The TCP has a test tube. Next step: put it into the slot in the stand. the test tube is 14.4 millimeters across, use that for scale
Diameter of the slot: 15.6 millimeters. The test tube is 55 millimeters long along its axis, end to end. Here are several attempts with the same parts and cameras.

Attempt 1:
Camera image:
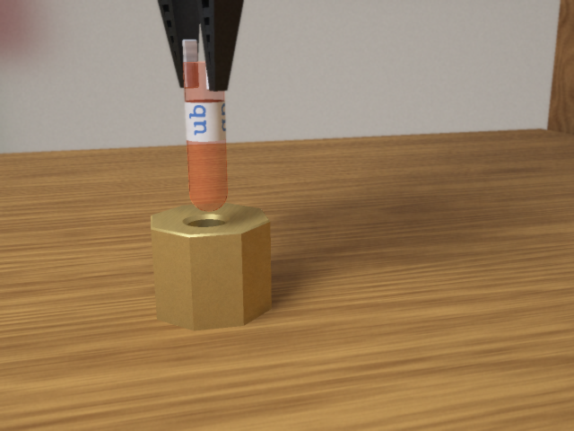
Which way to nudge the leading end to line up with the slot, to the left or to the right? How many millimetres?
Left, 1 mm
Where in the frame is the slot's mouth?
[206, 220]

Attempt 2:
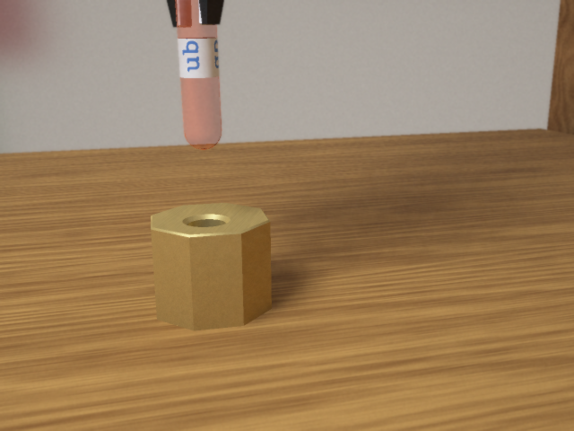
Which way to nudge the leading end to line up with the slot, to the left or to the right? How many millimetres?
0 mm
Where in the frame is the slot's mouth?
[206, 220]

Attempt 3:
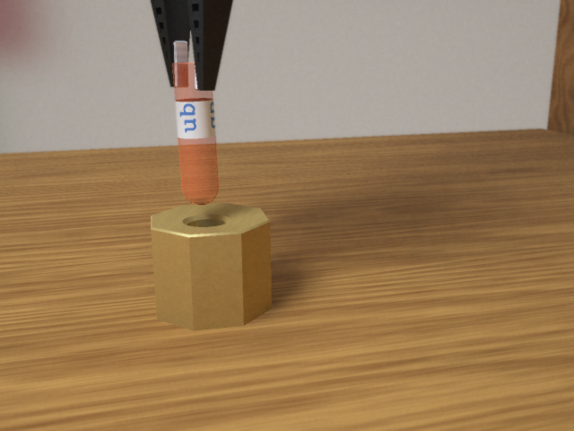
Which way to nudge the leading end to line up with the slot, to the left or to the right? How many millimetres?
Right, 2 mm
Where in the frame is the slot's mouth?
[206, 220]

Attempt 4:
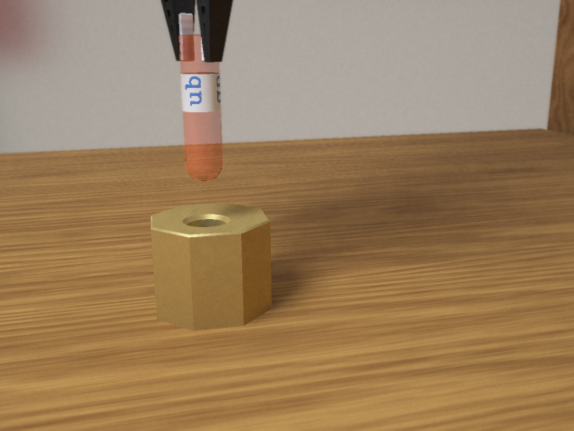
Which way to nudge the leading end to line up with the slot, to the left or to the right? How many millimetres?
0 mm
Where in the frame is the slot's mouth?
[206, 220]

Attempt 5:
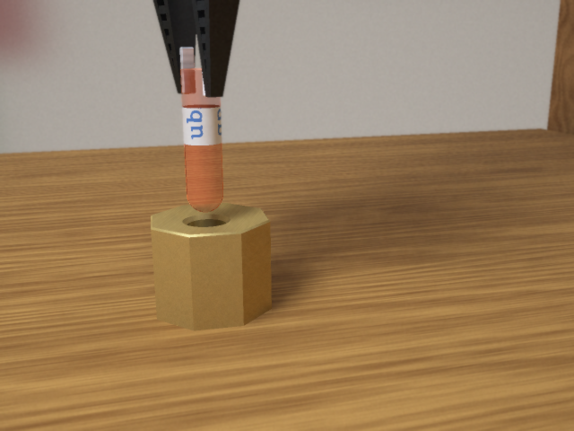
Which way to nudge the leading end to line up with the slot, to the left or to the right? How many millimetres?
0 mm
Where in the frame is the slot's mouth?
[206, 220]

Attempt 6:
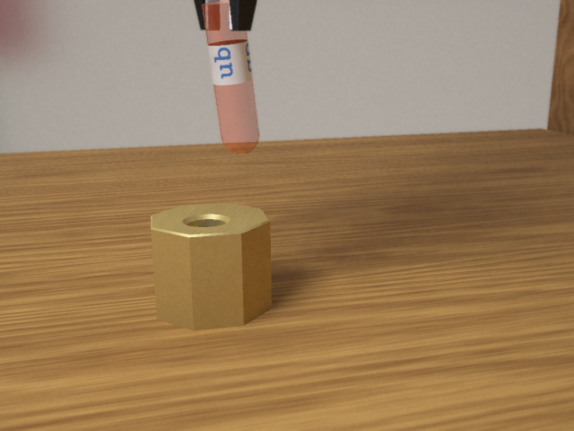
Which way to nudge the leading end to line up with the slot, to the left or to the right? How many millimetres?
Left, 15 mm
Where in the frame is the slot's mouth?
[206, 220]

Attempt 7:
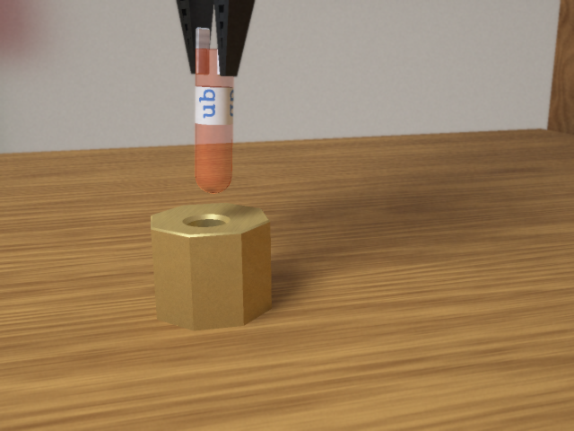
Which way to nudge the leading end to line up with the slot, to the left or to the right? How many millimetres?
Left, 3 mm
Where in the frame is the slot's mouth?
[206, 220]

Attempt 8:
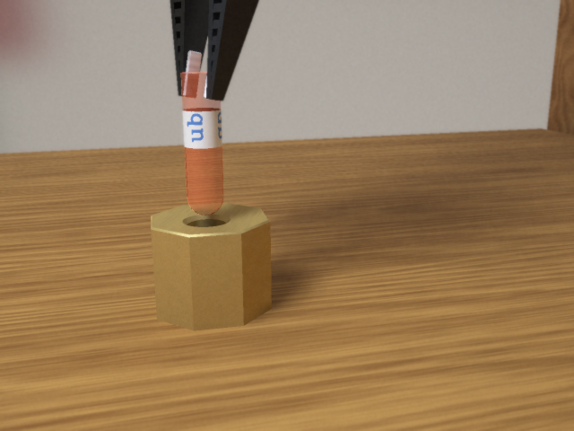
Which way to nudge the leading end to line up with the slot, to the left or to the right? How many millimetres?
0 mm
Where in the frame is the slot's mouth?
[206, 220]
